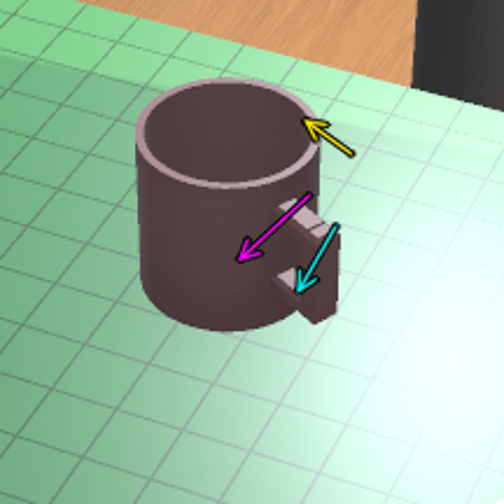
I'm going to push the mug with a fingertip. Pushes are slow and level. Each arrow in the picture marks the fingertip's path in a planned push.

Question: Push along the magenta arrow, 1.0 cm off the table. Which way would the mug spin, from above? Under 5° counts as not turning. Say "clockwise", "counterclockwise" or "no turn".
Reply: no turn
